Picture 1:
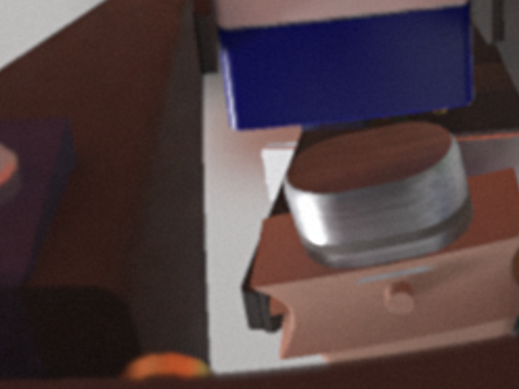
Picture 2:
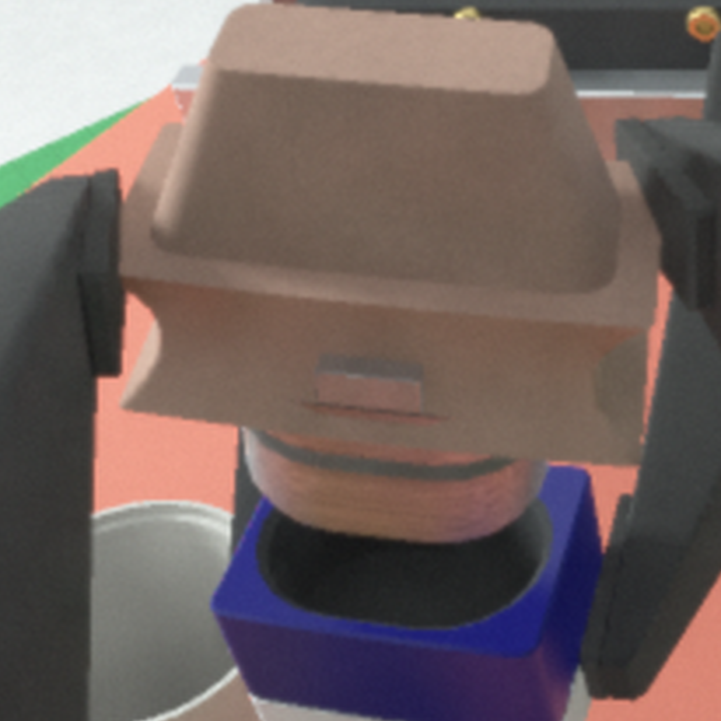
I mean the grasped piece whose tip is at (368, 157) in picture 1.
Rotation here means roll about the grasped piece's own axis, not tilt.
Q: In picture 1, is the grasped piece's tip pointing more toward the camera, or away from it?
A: Toward

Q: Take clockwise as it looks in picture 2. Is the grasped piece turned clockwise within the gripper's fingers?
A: Yes

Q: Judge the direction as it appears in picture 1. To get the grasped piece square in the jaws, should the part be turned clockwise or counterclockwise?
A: Clockwise
